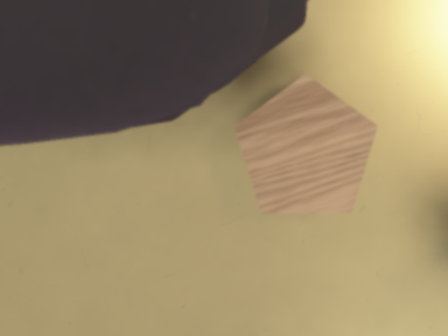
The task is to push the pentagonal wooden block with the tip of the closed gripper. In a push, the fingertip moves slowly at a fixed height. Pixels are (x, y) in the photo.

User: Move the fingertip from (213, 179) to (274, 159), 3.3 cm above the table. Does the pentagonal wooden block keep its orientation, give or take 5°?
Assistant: Yes

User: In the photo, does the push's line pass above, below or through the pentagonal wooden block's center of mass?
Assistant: Through it

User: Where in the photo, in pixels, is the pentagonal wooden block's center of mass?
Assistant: (305, 146)

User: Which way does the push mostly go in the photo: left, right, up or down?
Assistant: right
